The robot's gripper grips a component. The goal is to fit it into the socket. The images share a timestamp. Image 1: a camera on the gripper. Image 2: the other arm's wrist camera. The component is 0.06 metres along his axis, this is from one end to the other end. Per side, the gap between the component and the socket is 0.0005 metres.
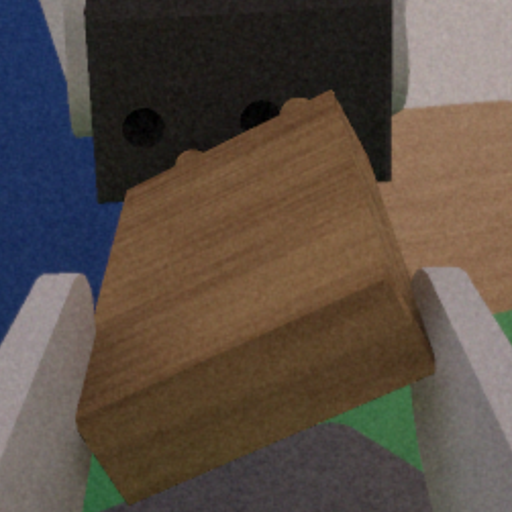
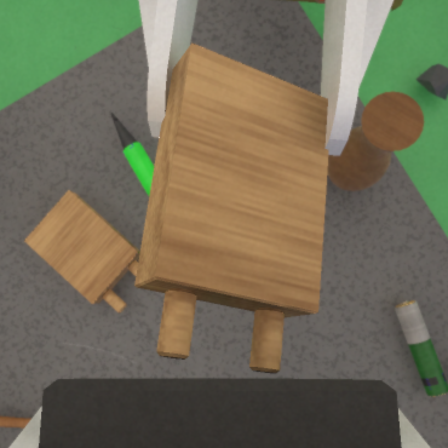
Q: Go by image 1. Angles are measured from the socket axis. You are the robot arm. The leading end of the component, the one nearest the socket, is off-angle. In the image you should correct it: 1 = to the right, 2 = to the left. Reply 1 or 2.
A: 2
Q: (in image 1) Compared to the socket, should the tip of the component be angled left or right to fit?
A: Left.
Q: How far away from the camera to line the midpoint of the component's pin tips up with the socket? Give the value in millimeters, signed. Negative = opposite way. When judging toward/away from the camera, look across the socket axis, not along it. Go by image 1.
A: -4
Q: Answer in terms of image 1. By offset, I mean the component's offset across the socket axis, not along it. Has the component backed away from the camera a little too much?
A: Yes
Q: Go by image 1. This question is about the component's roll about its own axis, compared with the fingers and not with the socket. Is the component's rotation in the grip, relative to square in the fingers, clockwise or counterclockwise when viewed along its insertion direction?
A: Counterclockwise
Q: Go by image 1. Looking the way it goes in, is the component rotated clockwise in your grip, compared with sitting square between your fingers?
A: No
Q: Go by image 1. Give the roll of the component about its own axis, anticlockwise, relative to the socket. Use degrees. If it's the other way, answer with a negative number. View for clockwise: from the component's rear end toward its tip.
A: 27
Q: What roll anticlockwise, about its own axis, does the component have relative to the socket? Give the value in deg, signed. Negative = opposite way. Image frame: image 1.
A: 27
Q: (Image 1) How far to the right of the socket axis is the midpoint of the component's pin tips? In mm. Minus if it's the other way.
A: 6
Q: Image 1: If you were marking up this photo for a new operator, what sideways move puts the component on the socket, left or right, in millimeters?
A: Left, 6 mm
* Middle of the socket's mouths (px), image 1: [202, 124]
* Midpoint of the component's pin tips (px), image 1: [245, 139]
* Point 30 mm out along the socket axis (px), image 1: [221, 204]
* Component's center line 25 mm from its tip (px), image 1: [247, 214]
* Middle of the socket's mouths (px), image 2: [257, 378]
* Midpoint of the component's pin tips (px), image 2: [220, 365]
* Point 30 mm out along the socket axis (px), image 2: [253, 221]
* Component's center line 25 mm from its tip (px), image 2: [234, 238]
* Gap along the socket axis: 2 mm
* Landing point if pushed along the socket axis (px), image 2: [220, 378]
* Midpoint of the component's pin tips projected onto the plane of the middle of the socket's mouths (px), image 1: [243, 133]
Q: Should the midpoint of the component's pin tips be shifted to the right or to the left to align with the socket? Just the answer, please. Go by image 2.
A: Right
